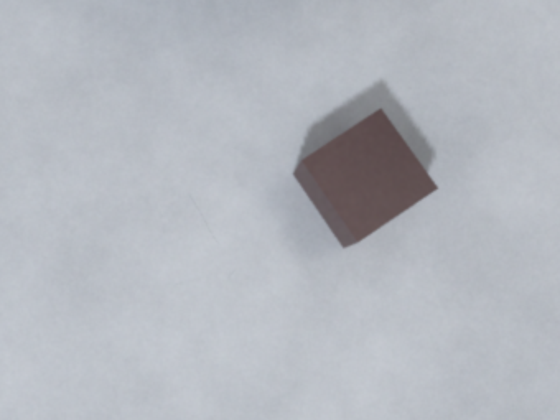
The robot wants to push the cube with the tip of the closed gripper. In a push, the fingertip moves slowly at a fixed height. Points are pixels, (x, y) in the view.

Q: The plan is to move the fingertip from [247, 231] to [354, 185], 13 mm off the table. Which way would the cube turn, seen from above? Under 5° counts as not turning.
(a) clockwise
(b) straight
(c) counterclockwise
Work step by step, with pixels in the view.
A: In the view, it goes mostly right.
The center of mass is at [361, 180].
The push's line passes through the center of mass.
Pushing right, through the center of mass, slides it with almost no turn.
Answer: b
